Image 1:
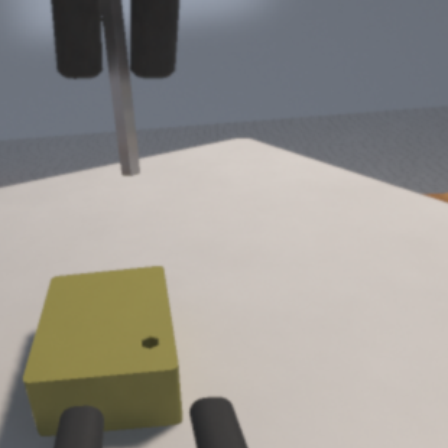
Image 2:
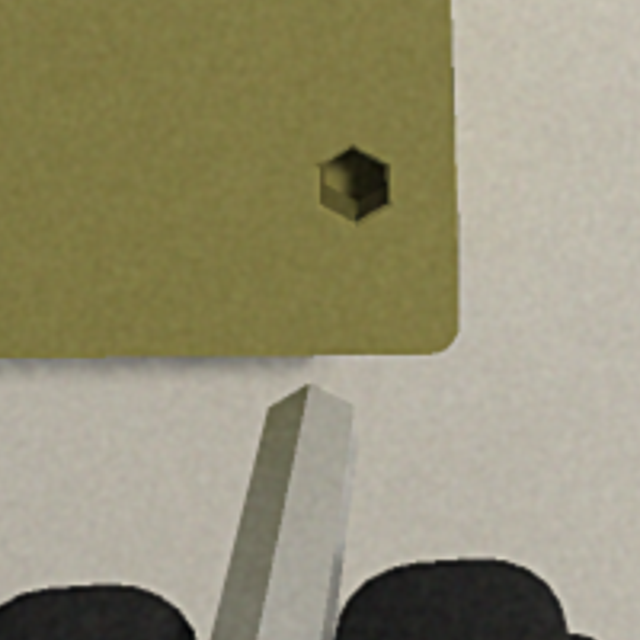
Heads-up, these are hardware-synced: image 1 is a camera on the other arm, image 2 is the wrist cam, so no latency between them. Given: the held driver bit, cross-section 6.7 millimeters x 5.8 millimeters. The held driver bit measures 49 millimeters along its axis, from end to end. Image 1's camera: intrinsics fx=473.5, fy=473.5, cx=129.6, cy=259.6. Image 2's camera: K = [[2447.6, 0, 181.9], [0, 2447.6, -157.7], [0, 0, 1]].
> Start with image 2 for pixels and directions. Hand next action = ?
It's lined up and straight, so guide it straight in.
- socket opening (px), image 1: (149, 342)
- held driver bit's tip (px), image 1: (131, 173)
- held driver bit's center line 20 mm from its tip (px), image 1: (123, 106)
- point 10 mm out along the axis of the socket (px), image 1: (147, 319)
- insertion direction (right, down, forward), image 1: [0.11, 0.88, 0.46]
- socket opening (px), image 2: (353, 186)
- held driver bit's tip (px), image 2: (313, 429)
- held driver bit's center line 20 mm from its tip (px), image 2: (291, 543)
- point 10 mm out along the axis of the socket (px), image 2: (348, 214)
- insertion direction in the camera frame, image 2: [0.11, -0.11, 0.99]
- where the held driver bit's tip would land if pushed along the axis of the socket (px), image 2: (353, 186)
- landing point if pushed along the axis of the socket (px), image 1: (150, 342)

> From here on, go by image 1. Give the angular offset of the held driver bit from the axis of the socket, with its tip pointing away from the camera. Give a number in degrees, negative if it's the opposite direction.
-1
